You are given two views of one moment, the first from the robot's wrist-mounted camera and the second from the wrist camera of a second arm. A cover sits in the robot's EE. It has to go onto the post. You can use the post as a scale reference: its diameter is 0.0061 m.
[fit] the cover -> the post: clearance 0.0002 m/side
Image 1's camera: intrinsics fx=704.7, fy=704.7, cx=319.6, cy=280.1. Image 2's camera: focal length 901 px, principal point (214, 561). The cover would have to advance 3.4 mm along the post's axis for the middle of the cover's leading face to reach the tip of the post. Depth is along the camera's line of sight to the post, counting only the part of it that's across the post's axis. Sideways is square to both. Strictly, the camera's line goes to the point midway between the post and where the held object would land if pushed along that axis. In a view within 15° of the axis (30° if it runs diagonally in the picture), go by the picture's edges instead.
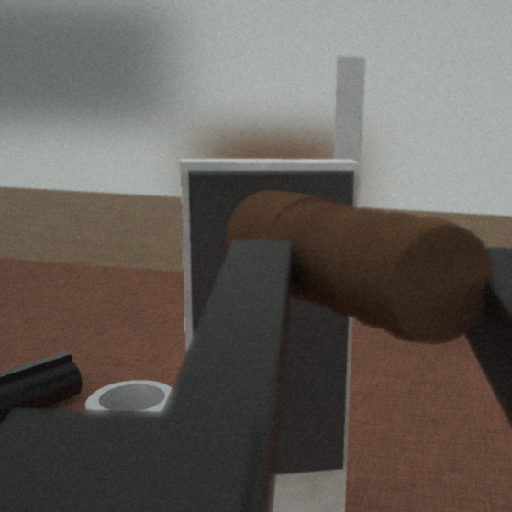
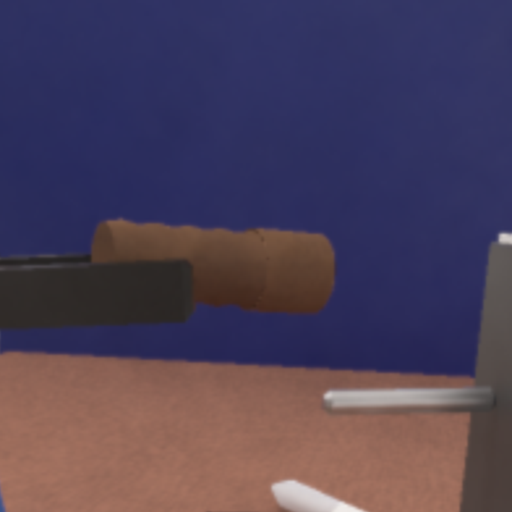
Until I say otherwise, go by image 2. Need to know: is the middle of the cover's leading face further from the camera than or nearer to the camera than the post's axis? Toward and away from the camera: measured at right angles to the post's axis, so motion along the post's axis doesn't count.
Nearer
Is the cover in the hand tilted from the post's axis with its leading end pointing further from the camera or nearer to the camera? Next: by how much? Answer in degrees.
Further, 18°
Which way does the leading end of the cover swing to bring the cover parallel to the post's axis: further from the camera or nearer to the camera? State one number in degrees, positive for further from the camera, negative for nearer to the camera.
-18
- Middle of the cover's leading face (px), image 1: (269, 237)
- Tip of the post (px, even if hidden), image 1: (268, 377)
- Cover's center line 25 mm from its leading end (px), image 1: (337, 256)
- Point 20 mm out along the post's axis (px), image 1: (284, 423)
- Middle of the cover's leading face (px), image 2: (315, 274)
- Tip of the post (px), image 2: (323, 403)
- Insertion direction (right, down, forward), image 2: [0.99, -0.04, 0.12]
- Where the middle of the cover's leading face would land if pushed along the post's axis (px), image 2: (329, 274)
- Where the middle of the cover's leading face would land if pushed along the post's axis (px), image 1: (267, 233)
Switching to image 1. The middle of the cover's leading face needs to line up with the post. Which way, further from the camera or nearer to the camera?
Further
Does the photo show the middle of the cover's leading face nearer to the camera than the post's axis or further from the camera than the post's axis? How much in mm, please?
Nearer, 27.5 mm
